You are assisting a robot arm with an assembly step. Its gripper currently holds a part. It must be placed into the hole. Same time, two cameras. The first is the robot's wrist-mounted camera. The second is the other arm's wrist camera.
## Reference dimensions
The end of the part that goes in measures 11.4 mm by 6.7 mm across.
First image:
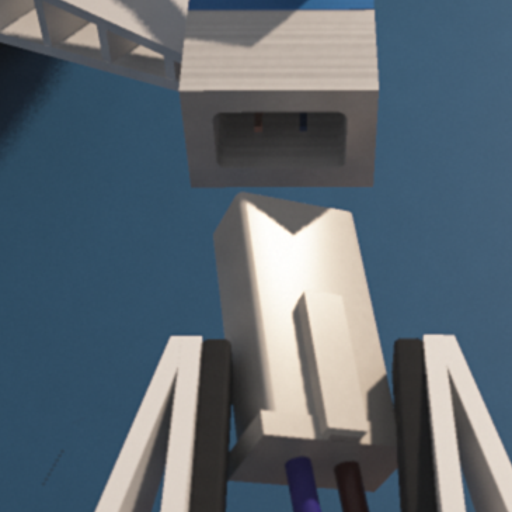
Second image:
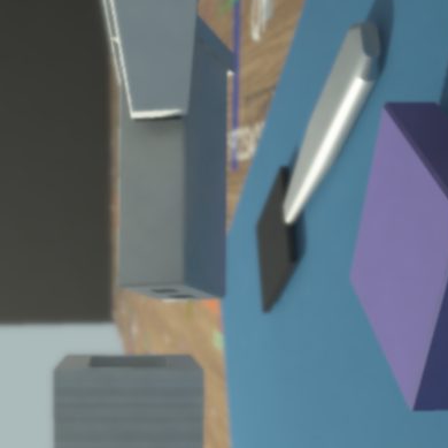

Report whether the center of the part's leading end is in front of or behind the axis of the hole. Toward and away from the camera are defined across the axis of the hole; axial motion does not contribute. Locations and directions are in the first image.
Behind

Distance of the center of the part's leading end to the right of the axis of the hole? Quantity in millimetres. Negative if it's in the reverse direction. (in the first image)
0.3

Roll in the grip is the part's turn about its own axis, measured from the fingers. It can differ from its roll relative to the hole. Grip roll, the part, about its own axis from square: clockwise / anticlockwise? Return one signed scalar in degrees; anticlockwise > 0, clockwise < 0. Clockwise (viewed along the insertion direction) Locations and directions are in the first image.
-25

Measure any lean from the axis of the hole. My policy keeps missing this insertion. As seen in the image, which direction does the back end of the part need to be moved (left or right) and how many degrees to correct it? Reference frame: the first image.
Left, 8 degrees

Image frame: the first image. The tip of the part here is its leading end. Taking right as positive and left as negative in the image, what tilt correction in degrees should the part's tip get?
8°

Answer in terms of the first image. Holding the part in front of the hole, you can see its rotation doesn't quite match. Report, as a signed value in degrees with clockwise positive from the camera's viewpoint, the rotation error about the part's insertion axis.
+25 degrees

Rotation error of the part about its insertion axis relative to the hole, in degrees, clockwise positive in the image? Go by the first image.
+25
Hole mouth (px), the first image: (280,140)
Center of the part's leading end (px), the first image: (282,223)
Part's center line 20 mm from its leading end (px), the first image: (314,416)
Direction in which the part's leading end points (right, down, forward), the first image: [-0.15, -0.75, 0.64]
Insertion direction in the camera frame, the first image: [0.00, -0.76, 0.66]
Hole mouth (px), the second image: (128,361)
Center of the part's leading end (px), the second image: (173,293)
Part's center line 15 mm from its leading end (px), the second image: (175,133)
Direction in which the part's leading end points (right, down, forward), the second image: [-0.01, 1.00, -0.04]
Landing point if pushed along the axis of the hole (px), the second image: (173,361)
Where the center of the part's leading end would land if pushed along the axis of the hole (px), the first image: (283,171)
